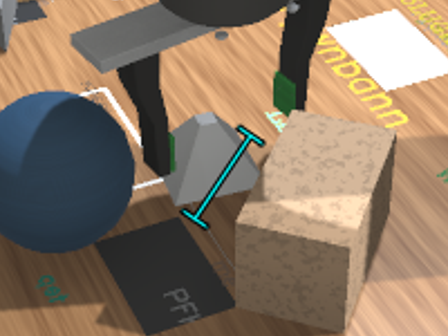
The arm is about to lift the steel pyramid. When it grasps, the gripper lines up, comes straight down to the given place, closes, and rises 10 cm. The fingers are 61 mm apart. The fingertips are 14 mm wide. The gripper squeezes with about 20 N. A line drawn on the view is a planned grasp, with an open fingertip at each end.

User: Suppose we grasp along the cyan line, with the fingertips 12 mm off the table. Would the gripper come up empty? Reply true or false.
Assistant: true
